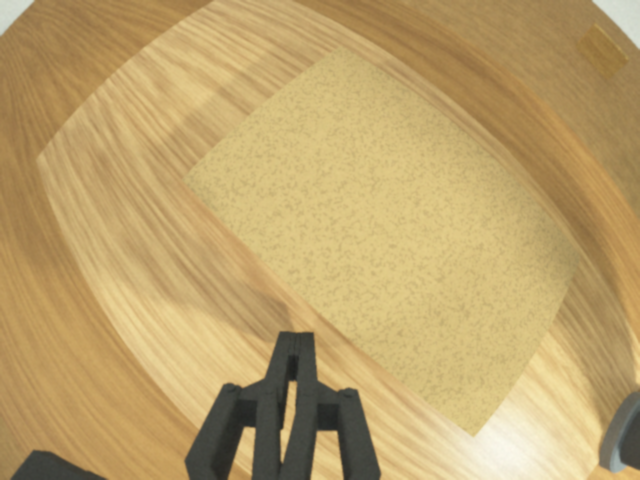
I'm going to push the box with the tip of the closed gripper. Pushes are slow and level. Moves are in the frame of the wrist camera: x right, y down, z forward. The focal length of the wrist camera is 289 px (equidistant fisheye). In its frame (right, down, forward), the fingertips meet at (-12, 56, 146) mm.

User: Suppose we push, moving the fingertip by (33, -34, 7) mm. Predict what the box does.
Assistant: It slides along with almost no turn.

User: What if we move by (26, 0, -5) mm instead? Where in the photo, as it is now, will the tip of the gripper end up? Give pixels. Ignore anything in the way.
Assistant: (346, 348)

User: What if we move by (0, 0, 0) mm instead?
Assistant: (296, 344)
